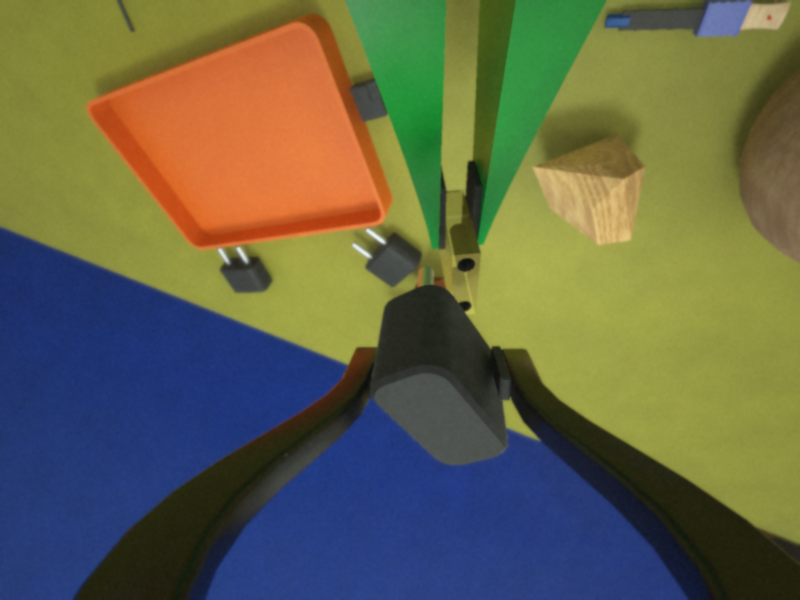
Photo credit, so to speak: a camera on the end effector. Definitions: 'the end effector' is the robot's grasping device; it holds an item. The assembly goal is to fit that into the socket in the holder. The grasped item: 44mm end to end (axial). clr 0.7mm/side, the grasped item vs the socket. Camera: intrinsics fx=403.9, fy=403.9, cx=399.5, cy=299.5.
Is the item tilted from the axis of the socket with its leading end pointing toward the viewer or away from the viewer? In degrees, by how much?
Away, 8 deg
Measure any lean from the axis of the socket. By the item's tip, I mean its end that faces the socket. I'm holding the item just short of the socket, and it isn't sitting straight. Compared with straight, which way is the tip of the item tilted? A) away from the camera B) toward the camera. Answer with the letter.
A
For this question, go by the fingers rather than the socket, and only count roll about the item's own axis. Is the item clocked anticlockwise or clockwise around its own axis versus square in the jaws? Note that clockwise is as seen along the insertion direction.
Anticlockwise
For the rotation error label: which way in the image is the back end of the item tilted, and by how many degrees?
Left, 6°
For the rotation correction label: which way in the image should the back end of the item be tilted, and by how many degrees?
Right, 6°
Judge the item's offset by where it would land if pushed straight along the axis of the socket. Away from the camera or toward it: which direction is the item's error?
Toward the camera.
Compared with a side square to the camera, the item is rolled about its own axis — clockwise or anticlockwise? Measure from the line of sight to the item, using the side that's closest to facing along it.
Anticlockwise
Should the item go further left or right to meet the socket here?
right
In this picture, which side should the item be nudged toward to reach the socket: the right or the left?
It should be nudged toward the right.
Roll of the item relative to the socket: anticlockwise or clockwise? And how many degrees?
Anticlockwise, 29 deg
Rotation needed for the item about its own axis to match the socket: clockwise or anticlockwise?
Clockwise
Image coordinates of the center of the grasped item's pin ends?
(442, 294)
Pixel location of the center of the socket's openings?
(464, 286)
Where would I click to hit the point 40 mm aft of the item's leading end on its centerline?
(442, 409)
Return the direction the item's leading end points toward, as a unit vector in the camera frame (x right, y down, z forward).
[0.08, -0.65, 0.76]
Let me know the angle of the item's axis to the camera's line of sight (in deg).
39 deg
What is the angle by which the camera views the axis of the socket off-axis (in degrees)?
46 deg
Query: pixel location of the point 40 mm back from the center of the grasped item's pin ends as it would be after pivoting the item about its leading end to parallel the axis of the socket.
(463, 420)
